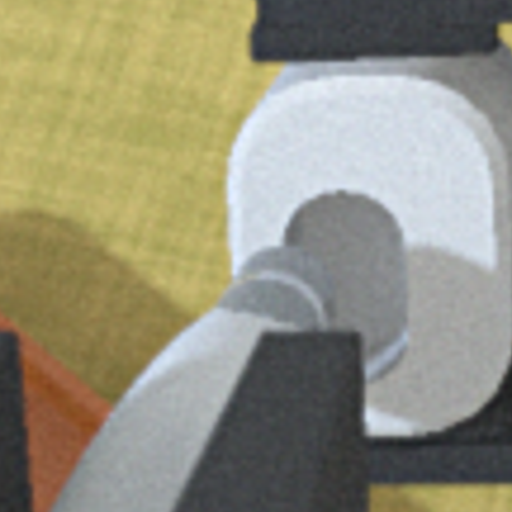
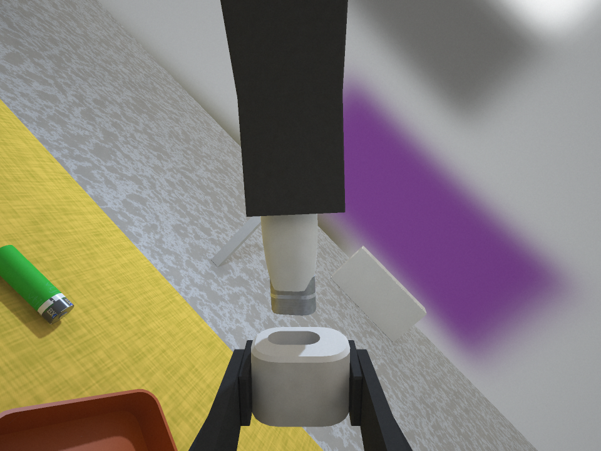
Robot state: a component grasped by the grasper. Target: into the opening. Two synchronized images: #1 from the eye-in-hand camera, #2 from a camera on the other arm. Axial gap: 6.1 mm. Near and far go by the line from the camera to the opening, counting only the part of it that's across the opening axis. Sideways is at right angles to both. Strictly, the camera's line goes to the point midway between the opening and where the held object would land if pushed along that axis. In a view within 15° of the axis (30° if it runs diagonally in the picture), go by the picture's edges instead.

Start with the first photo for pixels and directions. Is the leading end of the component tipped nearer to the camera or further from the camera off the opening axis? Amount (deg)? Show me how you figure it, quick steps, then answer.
If it were straight, the component would be seen about 26° from end-on
It's seen about 29° from end-on
Its tail end leans 29 - 26 = 3° further from the camera, so its leading end points nearer to the camera
So: 3° nearer
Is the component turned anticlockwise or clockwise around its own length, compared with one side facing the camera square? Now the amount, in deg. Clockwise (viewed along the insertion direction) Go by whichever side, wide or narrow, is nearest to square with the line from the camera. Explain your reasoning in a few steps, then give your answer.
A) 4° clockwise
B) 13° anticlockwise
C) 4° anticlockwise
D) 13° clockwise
Across its leading end, its midline runs from (229, 319) to (326, 341)
Square to the camera, that would run from (232, 309) to (323, 351)
So it's rolled about 13° anticlockwise
So: B
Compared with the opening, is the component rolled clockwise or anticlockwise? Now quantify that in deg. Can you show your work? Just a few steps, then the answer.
Across its leading end, its midline runs from (229, 319) to (326, 341)
Matched to the opening, that would run from (228, 330) to (327, 330)
So it's rolled about 15° clockwise
So: 15° clockwise
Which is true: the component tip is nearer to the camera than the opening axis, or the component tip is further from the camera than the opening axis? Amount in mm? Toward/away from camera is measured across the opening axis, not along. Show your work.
The first photo: leading end at (277, 330), opening at (345, 290)
The second photo: leading end at (293, 310), opening at (293, 337)
Let g be the gap along the axis, d the offset away from the first photo's camera, and s the offset to the right in the first photo
s ≈ -2.8 mm
In the first photo it looks 3.8 mm out along the axis: 0.42 g + 0.91 d + 0.02 s = 3.8
In the second photo it looks 6.9 mm out along the axis: 0.9 g + 0.2 d - 0.38 s = 6.9
Solving: g = 6.2 mm, d = 1.4 mm
So: 1.4 mm further
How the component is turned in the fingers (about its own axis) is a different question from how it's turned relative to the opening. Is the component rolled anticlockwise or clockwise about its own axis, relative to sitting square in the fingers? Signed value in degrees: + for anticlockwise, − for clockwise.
-14
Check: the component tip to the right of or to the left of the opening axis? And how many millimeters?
2.8 mm left
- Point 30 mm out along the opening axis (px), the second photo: (293, 223)
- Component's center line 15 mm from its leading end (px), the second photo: (291, 255)
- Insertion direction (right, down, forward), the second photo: [0.00, 0.99, 0.15]
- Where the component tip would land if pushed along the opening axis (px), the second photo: (293, 332)
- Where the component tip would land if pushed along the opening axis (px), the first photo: (297, 291)
